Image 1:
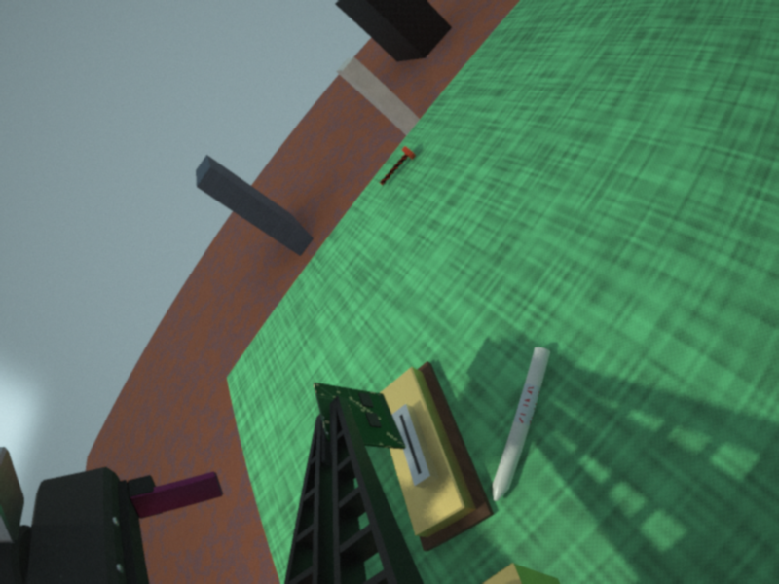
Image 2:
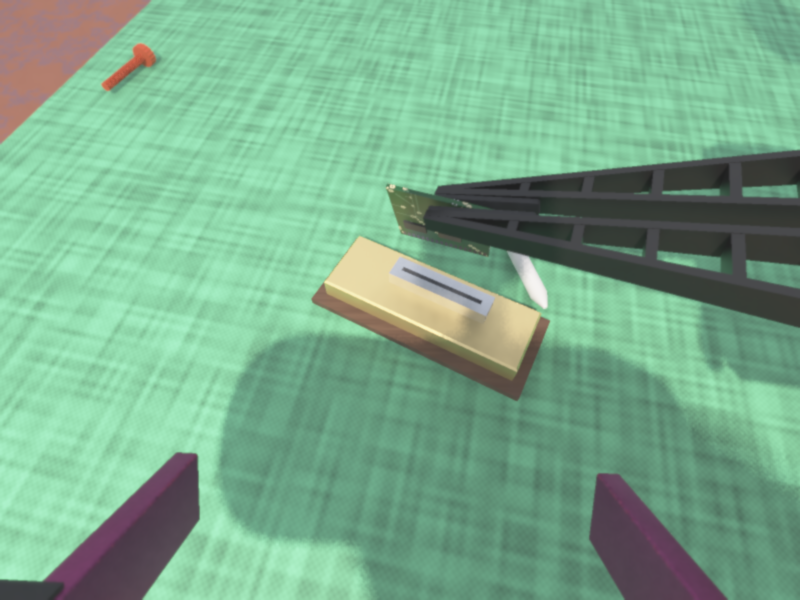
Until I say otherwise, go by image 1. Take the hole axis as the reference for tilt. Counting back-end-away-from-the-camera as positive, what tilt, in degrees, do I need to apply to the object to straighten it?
-12 degrees

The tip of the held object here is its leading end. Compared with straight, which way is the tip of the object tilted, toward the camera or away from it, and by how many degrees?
Toward the camera, 12°

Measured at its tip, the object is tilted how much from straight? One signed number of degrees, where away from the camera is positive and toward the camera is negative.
-12°

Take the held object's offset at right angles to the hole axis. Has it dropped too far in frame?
No

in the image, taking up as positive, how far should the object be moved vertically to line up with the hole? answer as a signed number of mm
-7.8 mm

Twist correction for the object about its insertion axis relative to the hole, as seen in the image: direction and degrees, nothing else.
clockwise 8°

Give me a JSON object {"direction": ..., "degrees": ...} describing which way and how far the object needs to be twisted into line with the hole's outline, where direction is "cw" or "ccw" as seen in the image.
{"direction": "cw", "degrees": 8}

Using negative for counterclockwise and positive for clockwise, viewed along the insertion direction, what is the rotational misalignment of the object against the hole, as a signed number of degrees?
-8°

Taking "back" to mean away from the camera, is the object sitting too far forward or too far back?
too far forward

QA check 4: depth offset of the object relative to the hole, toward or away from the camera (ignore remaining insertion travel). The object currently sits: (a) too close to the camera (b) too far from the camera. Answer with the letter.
a

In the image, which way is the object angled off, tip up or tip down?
Tip up

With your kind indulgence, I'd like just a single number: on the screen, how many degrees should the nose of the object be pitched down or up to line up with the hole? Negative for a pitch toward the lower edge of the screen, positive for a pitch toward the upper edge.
-14°

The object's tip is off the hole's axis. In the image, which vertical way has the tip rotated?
Up
